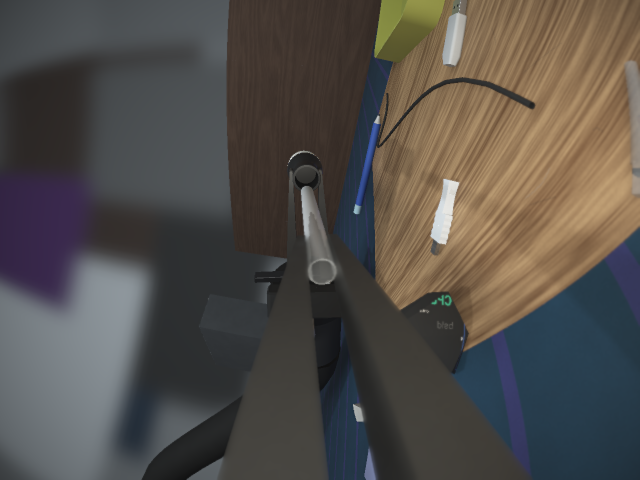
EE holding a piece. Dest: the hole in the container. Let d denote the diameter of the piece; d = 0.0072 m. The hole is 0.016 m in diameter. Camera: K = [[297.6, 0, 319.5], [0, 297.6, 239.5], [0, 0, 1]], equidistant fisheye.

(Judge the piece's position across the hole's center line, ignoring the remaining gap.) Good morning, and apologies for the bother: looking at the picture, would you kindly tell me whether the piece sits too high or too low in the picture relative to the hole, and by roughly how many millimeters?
Too low, by 4.6 mm
